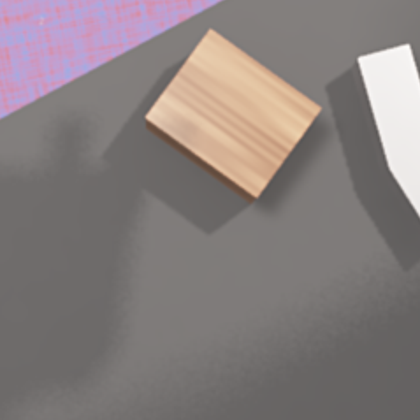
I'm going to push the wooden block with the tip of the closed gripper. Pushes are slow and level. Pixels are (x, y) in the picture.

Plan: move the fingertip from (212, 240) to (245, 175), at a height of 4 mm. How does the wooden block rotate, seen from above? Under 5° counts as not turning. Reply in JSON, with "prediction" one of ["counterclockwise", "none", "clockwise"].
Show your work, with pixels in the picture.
In the picture, it goes mostly up.
The center of mass is at (231, 118). Projected to the push's height, it's at (229, 122).
The push's line passes right of the center of mass.
Pushing up, right of the center of mass, turns it counterclockwise.
Answer: {"prediction": "counterclockwise"}
